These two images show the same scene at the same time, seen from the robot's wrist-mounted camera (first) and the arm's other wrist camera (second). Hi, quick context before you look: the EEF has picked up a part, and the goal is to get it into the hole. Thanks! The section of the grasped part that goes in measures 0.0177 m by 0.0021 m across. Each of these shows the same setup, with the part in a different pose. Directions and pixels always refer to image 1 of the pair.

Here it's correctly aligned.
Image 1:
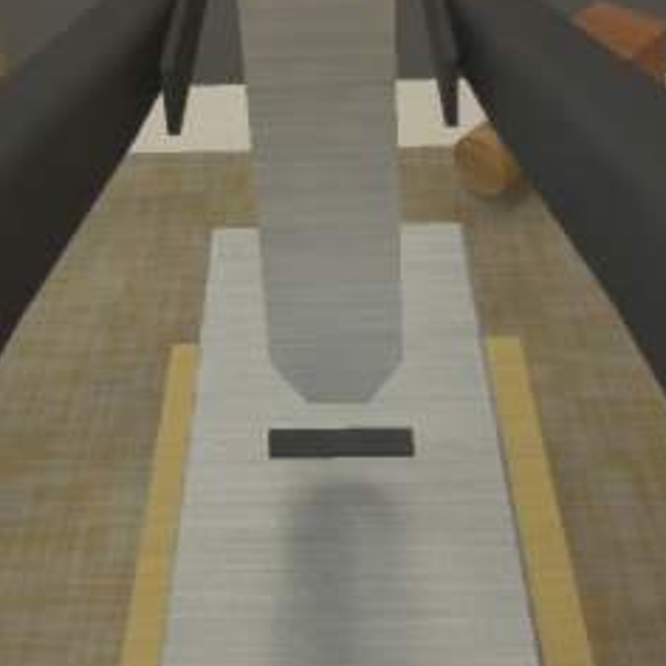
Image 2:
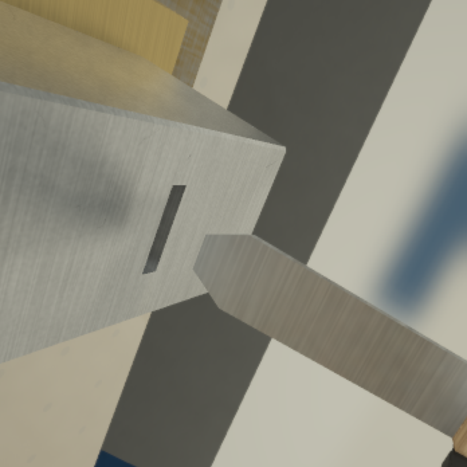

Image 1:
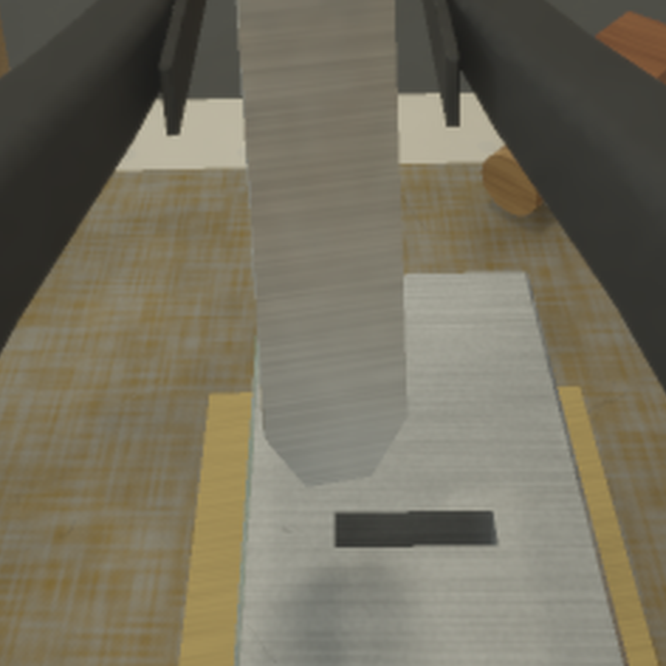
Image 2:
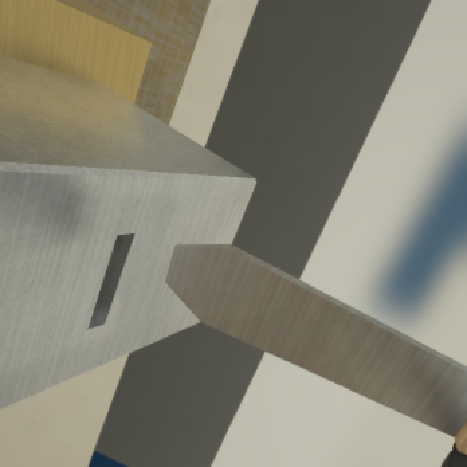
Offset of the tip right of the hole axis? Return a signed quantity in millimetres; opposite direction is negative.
-9

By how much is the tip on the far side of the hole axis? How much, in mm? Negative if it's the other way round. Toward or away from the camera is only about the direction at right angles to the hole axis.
0

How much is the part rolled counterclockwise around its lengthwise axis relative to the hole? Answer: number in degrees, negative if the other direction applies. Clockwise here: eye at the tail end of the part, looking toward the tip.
+11

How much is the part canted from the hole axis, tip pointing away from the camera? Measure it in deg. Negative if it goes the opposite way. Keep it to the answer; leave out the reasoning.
-11

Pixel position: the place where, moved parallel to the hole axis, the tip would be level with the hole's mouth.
[340, 526]

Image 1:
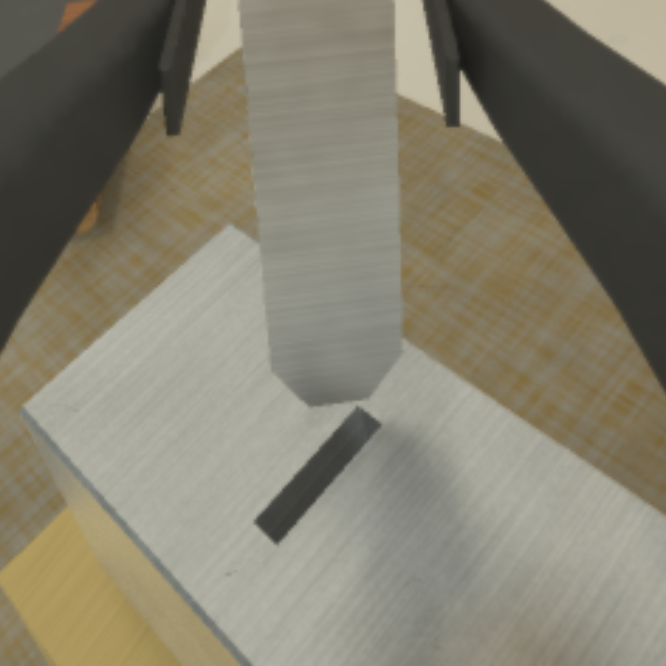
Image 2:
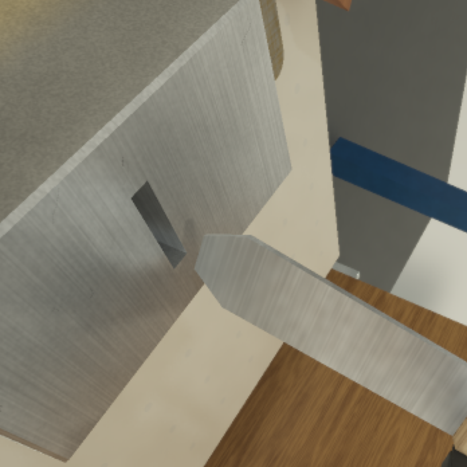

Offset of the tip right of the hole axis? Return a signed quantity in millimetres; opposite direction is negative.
+5

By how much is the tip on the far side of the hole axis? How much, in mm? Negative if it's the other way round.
+6

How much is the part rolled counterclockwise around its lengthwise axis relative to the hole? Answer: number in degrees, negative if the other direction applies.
-36

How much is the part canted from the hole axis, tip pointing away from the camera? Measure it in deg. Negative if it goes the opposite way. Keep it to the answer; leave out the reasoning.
-3

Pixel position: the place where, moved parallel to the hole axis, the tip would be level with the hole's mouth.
[344, 417]

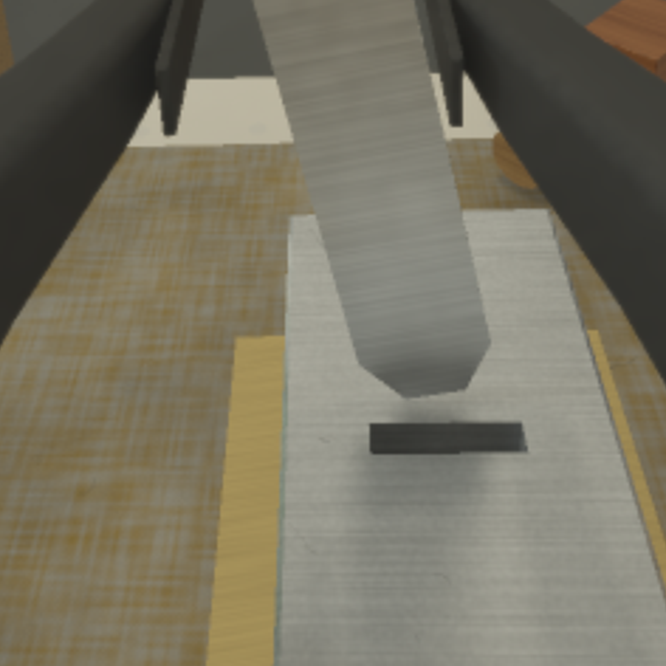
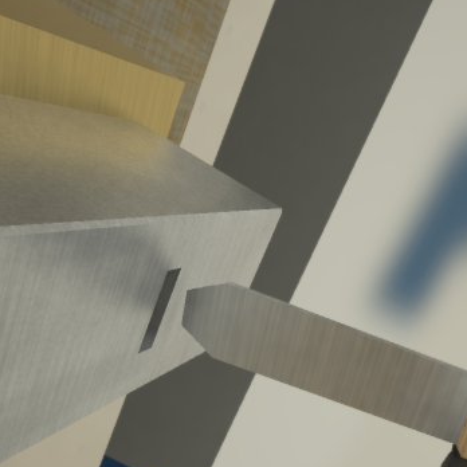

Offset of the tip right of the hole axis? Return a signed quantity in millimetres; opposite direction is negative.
-2

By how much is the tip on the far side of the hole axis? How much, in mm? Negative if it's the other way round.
+5

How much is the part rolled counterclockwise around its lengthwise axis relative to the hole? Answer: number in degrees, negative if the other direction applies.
0

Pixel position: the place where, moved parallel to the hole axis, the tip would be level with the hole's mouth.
[435, 403]

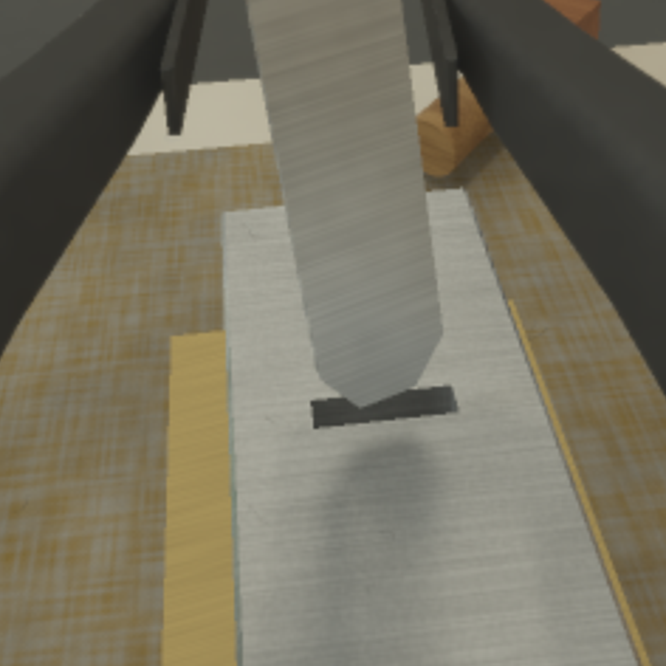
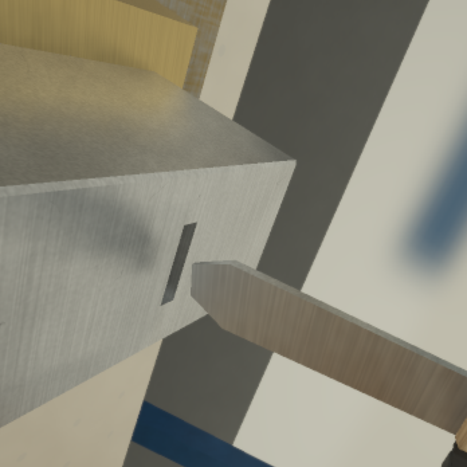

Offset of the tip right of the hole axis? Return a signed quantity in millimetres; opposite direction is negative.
0

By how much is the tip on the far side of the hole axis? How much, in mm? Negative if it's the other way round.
-2

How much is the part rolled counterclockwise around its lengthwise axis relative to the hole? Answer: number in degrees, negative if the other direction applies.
+13

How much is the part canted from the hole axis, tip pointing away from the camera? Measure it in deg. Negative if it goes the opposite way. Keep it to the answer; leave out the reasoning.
+1

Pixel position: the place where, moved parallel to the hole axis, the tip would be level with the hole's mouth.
[387, 419]

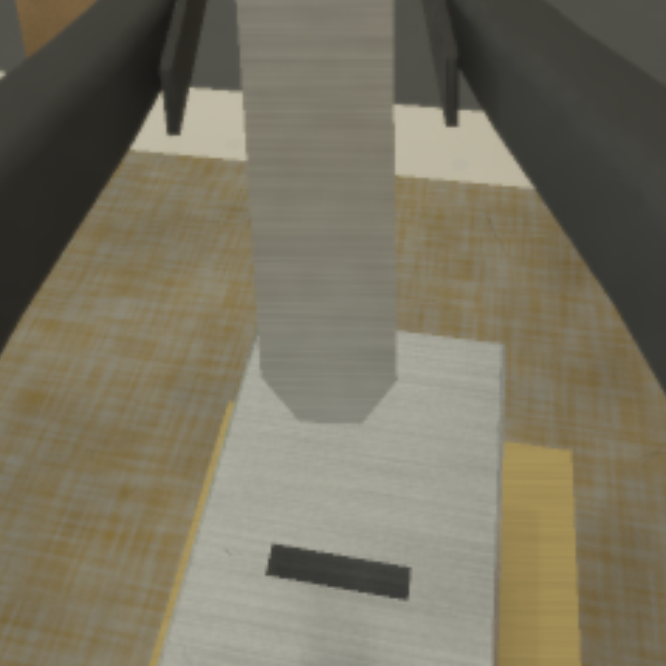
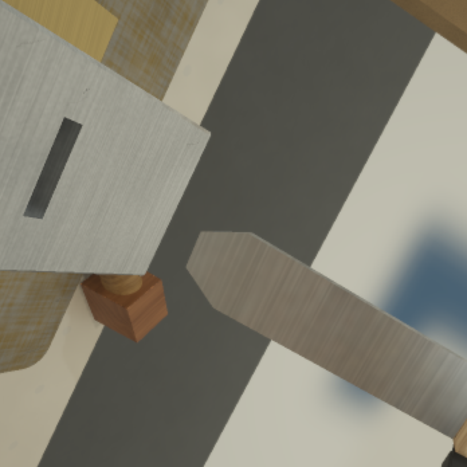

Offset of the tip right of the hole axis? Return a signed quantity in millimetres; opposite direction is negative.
0

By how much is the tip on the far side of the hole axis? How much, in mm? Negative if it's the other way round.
+2

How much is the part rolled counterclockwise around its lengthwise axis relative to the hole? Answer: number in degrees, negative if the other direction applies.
+8

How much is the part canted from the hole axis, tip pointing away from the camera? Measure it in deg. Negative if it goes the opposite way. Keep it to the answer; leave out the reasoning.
-4

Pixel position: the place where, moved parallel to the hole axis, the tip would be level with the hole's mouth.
[339, 557]
